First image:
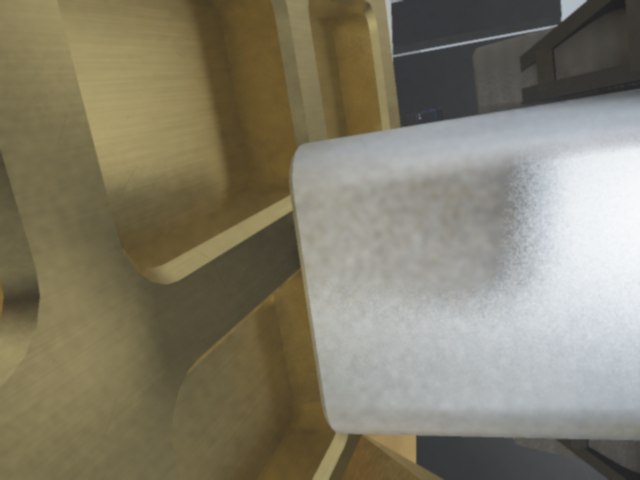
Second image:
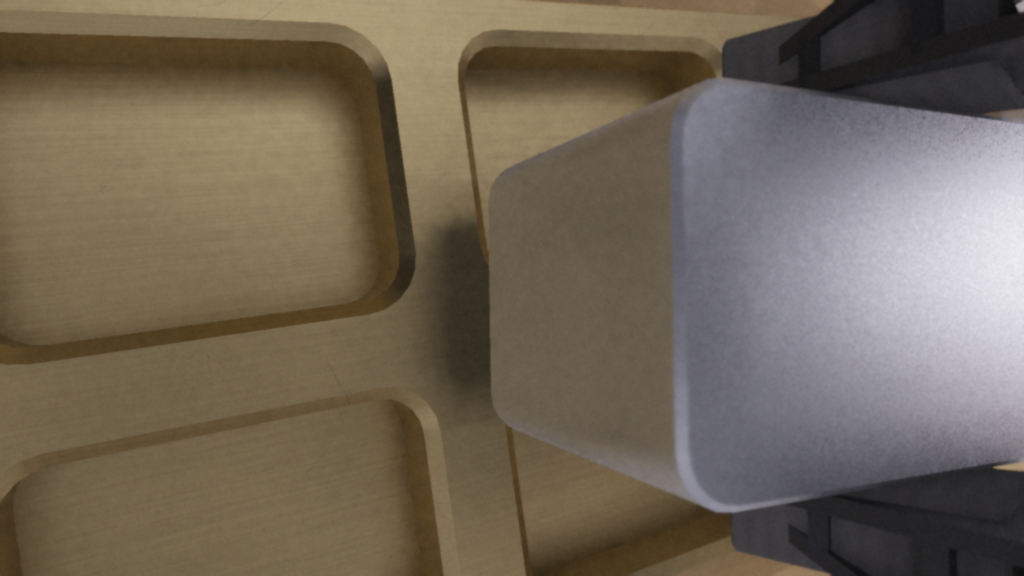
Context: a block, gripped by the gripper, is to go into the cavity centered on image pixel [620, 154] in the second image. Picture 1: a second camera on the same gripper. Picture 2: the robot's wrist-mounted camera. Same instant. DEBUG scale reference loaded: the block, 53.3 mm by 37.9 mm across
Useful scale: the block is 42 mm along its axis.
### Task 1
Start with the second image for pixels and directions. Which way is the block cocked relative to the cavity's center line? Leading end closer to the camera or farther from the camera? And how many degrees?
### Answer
Farther, 3°

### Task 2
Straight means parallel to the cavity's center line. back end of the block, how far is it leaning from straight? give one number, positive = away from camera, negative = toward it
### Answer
-3°

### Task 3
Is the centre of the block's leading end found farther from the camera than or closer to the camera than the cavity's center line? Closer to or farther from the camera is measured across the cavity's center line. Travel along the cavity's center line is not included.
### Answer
Closer

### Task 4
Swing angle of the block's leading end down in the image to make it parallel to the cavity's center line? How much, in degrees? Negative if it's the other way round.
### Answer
1

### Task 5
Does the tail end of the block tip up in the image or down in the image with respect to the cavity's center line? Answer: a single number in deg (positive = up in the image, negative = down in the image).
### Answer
-1

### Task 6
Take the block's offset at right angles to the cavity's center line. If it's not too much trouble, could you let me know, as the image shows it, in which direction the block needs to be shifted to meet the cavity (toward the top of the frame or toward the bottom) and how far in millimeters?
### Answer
Toward the top of the frame, 24 mm

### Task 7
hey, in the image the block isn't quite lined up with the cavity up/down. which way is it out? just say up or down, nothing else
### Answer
down

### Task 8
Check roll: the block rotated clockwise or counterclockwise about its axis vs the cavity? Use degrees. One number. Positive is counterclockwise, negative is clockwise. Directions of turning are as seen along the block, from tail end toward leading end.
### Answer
-7

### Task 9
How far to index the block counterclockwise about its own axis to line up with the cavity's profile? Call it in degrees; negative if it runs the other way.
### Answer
7
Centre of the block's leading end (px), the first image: (359,259)
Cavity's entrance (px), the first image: (289,414)
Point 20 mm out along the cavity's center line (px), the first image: (404,421)
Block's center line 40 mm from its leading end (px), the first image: (633,236)
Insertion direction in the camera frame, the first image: [-0.93, 0.06, 0.37]
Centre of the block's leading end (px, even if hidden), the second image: (648,295)
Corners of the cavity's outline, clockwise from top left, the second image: (463,40), (721,48), (747,248), (497,282)
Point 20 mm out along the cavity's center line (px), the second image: (697,125)
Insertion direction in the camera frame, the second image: [-0.44, 0.05, 0.90]
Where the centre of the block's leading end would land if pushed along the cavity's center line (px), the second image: (599,298)
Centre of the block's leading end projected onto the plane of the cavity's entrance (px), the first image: (284,263)

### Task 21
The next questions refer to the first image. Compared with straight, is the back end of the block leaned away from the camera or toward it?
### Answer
Away from the camera

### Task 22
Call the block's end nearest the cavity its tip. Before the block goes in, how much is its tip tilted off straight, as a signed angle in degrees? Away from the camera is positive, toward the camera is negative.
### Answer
-2°
